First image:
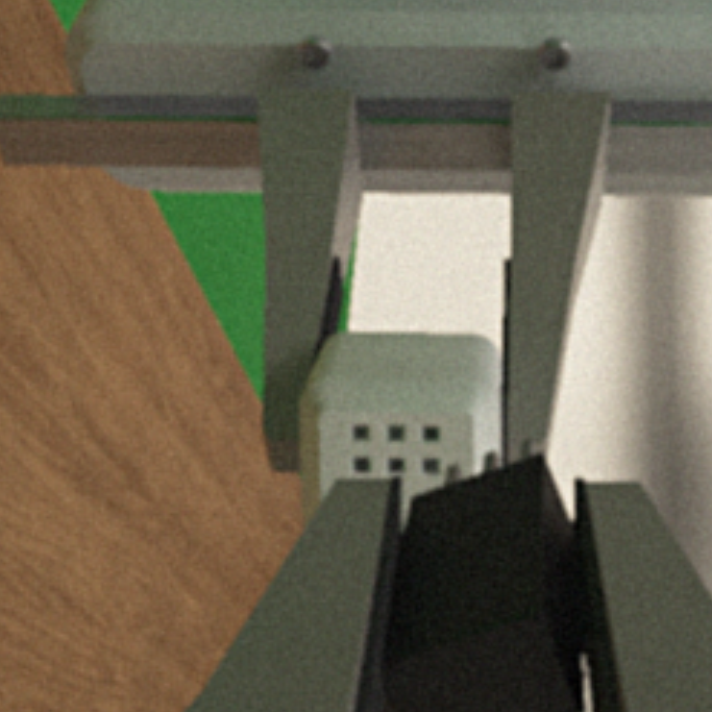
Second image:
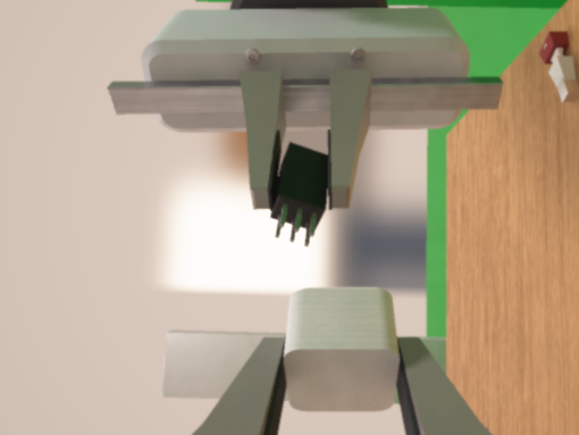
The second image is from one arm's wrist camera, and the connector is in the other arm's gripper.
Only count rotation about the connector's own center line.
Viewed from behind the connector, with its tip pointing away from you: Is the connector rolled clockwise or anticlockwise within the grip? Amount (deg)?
22° anticlockwise
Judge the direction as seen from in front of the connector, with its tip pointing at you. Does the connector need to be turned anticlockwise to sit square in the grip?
Yes
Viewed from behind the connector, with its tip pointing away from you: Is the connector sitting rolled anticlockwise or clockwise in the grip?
Anticlockwise
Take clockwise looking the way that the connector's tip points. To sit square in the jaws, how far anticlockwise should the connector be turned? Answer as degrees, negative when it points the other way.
-22
